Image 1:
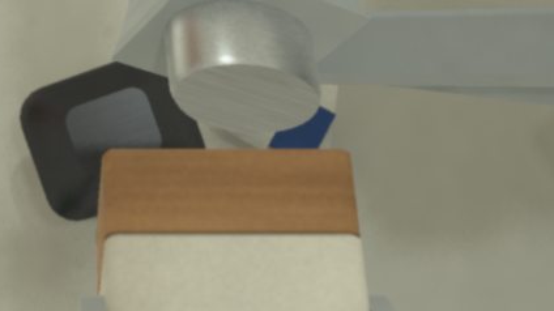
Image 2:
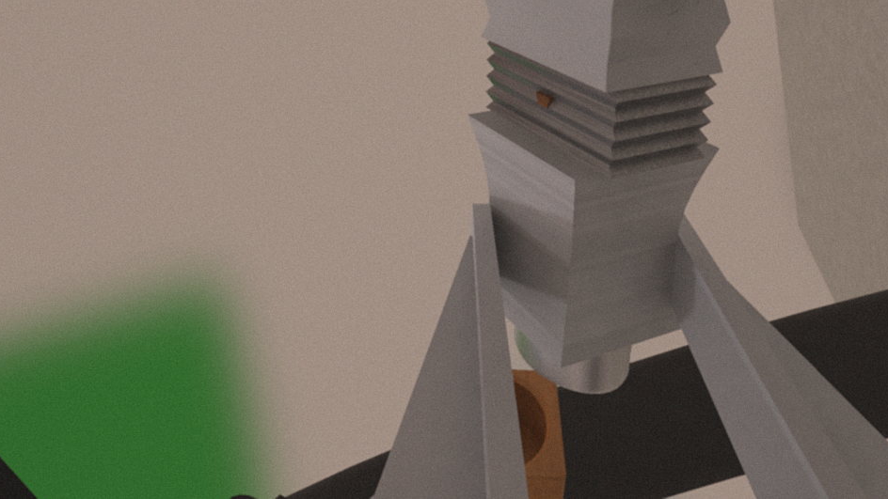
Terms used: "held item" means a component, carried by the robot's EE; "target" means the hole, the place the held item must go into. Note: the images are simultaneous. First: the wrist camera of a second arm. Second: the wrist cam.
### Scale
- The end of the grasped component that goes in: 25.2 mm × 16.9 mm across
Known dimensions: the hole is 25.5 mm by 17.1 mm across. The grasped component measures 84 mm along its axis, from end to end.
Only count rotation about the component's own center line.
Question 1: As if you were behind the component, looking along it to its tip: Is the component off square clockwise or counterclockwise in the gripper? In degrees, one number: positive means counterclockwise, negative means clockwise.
27
